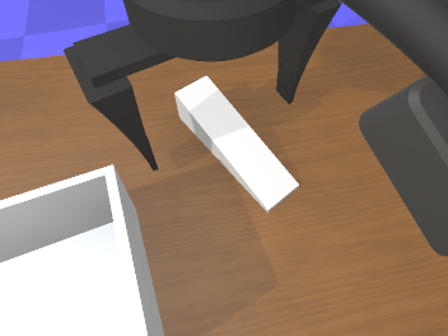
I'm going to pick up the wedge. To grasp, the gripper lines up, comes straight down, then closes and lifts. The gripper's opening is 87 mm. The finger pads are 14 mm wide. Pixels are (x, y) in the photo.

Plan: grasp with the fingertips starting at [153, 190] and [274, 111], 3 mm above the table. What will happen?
It's held firmly, and lifts cleanly.
